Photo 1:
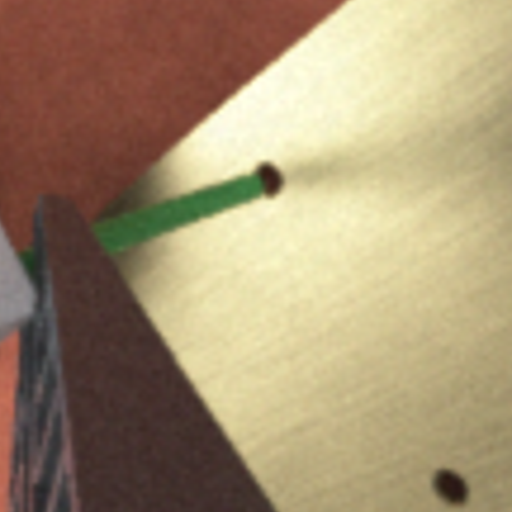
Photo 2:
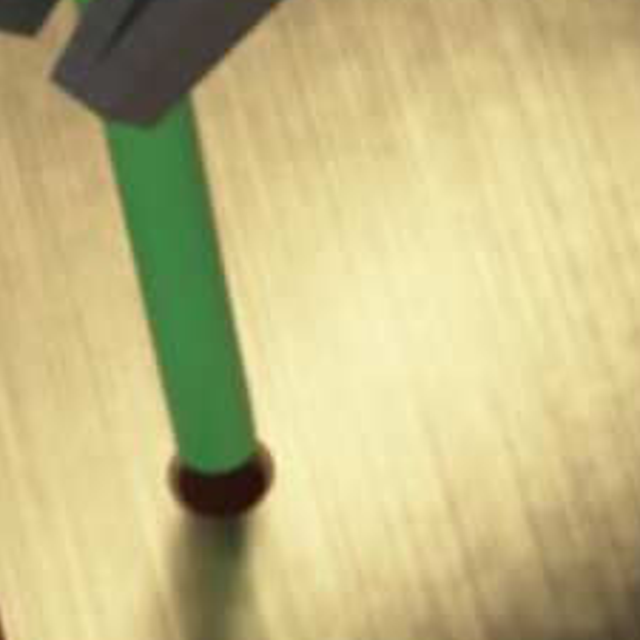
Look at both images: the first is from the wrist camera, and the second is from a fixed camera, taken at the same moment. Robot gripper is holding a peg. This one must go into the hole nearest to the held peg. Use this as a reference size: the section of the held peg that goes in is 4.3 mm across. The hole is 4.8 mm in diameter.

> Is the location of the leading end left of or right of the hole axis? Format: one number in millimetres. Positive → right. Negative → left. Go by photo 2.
0.1

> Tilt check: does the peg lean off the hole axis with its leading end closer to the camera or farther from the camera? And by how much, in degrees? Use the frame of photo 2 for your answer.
0 deg

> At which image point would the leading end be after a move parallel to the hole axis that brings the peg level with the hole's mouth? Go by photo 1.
[267, 180]

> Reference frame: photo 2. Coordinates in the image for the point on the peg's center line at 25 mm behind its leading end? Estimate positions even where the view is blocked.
[153, 143]

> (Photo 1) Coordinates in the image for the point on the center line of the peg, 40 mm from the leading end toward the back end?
[49, 258]

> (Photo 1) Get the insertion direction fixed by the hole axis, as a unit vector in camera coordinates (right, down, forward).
[0.76, -0.24, 0.60]

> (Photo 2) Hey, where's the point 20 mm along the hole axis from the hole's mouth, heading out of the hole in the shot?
[174, 249]

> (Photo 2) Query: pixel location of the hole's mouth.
[221, 473]

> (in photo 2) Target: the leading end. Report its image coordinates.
[215, 437]

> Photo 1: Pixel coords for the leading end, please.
[251, 186]

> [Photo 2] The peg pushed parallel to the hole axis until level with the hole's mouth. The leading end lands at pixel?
[223, 475]

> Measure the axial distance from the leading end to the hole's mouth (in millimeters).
3.7 mm

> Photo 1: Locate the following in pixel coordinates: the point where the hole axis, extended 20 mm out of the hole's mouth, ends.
[175, 212]

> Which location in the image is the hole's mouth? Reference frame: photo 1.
[267, 179]
